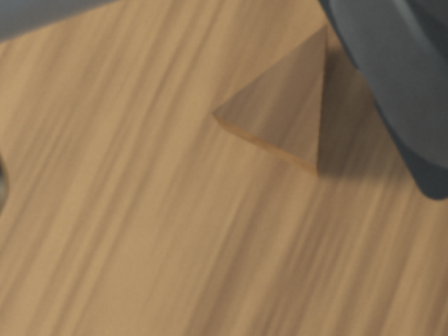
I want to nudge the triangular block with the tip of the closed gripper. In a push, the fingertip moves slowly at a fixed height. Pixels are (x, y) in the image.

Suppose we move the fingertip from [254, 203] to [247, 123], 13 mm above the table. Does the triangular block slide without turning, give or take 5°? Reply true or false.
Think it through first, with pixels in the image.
In the image, it goes mostly up.
The center of mass is at [287, 108]. Projected to the push's height, it's at [286, 104].
The push's line passes left of the center of mass.
Pushing up, left of the center of mass, turns it clockwise.
Answer: false
